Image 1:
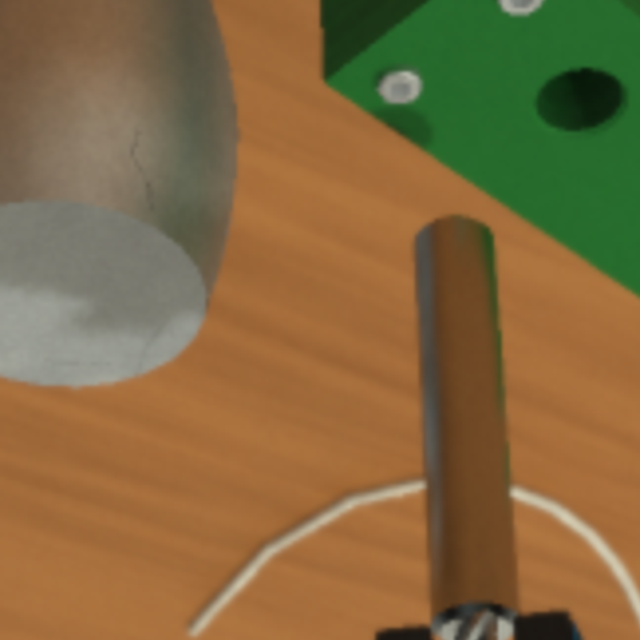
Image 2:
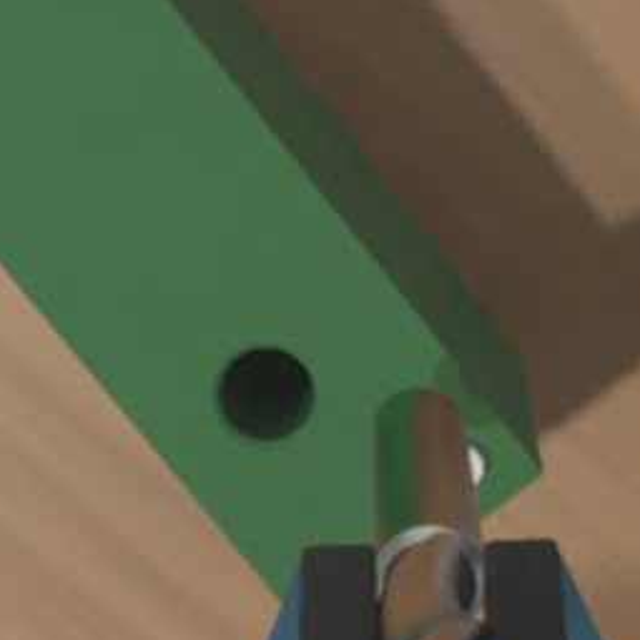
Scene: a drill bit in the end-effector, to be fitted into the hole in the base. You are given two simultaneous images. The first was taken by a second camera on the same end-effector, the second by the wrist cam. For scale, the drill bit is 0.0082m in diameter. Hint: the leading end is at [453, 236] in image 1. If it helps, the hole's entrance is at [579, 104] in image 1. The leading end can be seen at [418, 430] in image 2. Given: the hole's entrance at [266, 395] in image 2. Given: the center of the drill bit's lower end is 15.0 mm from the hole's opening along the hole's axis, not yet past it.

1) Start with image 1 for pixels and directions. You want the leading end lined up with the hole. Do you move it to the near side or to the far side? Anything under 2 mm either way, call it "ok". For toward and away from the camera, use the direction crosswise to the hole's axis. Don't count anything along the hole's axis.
ok

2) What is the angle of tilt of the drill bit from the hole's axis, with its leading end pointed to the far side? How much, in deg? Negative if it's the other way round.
0
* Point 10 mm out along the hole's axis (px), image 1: [588, 179]
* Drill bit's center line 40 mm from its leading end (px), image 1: [473, 583]
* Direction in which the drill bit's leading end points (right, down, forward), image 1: [-0.01, -0.89, 0.46]
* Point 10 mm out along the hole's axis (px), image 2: [260, 421]
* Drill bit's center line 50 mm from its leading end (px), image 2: [431, 607]
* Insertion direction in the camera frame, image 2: [0.08, -0.30, 0.95]
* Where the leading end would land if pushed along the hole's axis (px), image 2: [417, 391]
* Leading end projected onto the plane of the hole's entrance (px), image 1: [444, 123]
